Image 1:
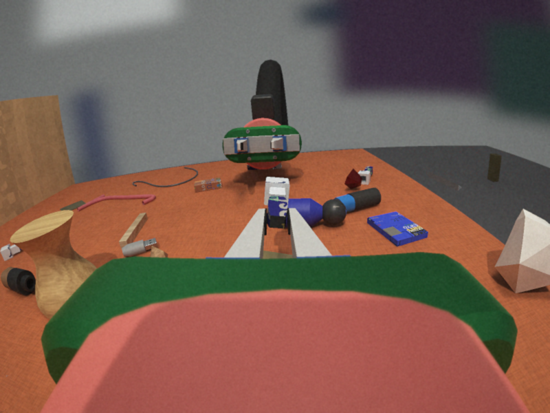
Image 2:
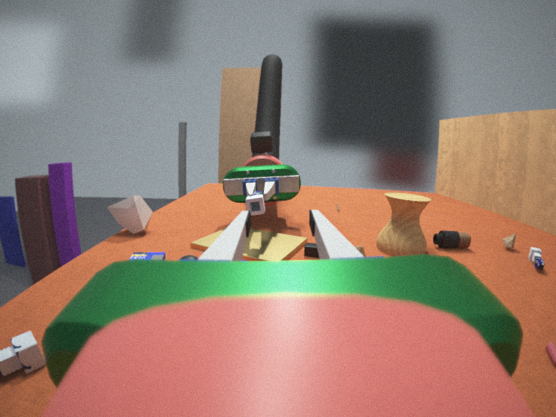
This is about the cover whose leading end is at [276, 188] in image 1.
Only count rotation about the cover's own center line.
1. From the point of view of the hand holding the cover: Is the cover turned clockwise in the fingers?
Yes
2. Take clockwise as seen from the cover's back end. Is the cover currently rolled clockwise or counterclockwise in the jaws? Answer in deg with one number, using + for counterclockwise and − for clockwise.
-5
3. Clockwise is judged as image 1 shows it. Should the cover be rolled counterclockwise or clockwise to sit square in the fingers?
Counterclockwise
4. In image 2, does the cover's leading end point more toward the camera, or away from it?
Toward
